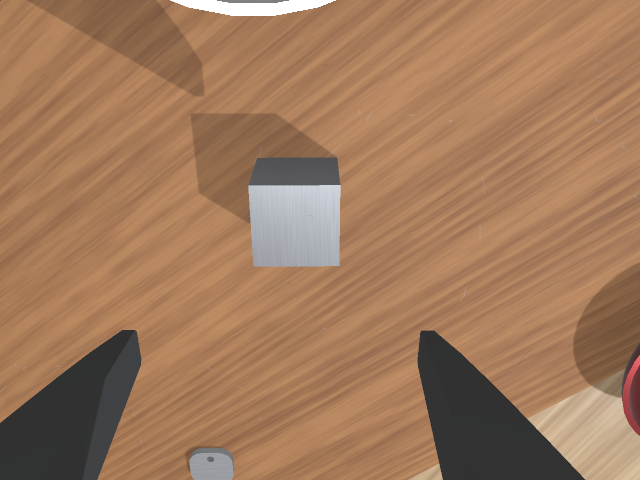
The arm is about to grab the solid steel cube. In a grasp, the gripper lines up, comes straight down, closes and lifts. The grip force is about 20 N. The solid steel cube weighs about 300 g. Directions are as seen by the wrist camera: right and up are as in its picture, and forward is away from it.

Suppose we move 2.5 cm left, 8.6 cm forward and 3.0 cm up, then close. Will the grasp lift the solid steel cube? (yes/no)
no
